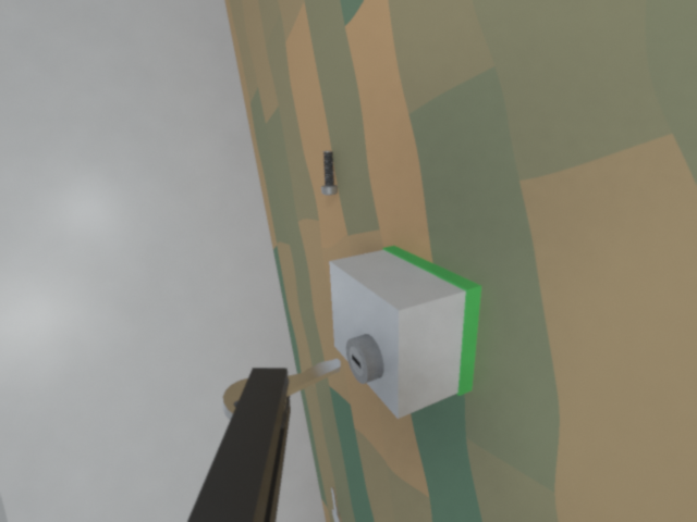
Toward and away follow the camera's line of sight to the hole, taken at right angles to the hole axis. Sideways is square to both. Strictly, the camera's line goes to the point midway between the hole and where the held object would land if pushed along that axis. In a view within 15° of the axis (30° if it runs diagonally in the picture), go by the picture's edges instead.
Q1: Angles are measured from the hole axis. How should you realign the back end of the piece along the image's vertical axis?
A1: Tilt it up
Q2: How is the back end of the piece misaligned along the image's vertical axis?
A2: Tilted down
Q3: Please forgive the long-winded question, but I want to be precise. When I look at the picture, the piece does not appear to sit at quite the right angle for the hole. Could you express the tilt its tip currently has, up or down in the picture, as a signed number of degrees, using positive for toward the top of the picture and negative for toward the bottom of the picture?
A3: +5°
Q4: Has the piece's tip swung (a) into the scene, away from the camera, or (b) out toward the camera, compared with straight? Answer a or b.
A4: a
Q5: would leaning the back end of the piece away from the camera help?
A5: yes
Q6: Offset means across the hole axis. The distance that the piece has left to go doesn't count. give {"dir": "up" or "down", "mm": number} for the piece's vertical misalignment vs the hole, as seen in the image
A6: {"dir": "up", "mm": 2.2}
